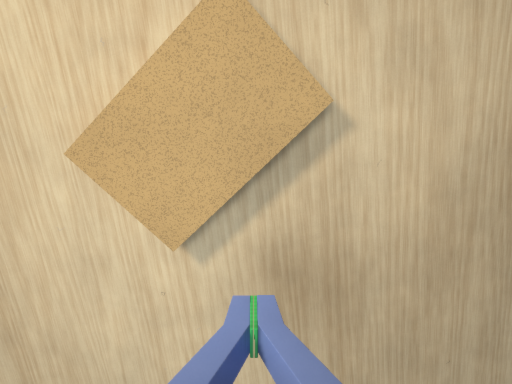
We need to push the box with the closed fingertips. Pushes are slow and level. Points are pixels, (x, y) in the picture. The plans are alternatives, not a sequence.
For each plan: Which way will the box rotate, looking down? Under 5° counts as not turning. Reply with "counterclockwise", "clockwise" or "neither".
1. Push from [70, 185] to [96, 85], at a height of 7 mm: clockwise
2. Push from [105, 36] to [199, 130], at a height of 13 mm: neither
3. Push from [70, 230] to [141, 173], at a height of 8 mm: neither
